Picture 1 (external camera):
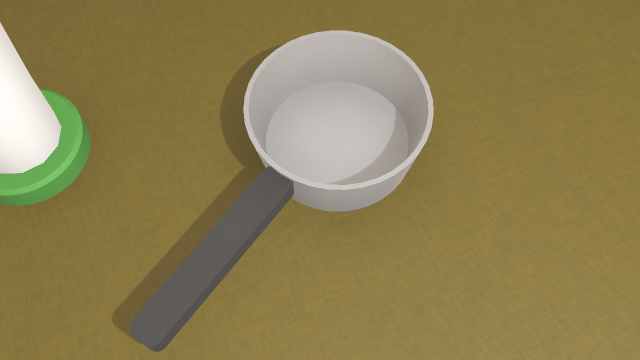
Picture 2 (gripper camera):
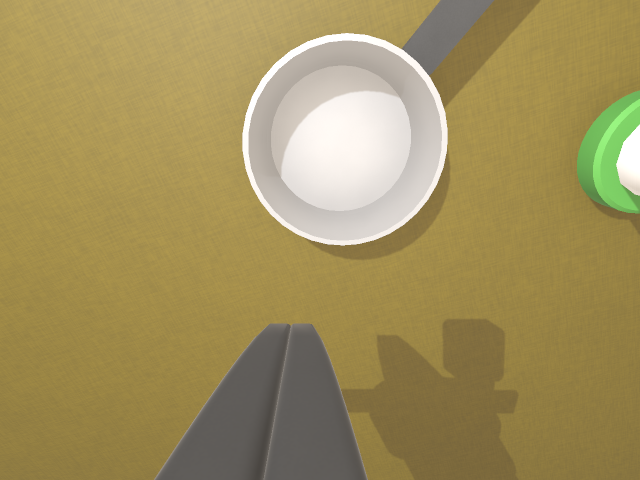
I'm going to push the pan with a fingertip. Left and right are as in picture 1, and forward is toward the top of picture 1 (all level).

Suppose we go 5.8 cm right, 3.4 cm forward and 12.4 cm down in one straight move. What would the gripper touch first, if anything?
Nothing
